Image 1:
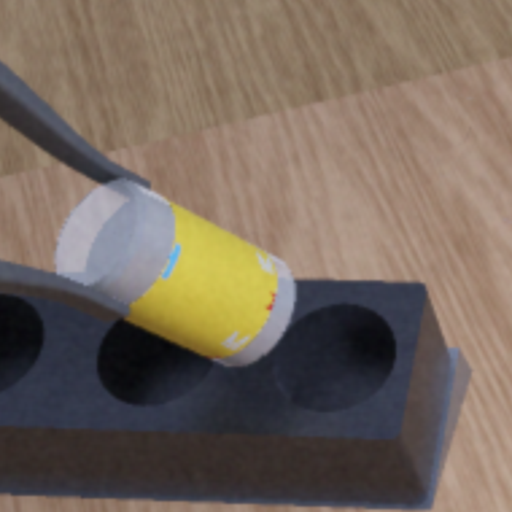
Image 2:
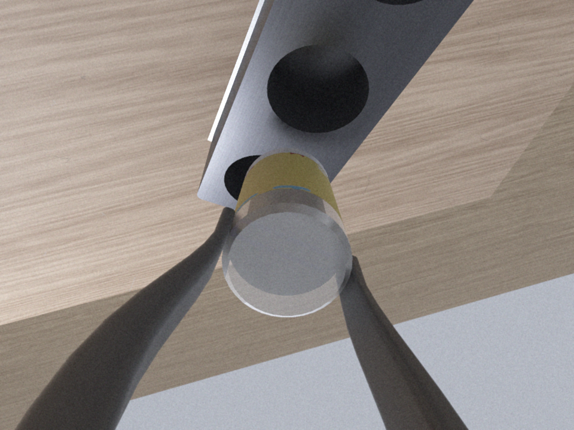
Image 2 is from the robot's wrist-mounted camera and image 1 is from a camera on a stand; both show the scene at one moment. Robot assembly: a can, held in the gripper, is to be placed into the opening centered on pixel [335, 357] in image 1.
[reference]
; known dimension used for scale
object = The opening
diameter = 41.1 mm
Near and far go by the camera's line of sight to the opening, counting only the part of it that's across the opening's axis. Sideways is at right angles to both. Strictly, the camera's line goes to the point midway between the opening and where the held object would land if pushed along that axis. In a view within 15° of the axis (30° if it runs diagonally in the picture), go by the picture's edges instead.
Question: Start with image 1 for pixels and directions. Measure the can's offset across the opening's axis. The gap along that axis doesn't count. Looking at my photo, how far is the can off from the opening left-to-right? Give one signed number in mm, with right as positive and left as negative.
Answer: -17 mm
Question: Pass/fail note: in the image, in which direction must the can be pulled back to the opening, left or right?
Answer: Right
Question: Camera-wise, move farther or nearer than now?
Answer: Nearer
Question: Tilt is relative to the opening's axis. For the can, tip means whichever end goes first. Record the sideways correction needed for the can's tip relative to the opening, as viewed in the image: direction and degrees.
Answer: Left, 28°
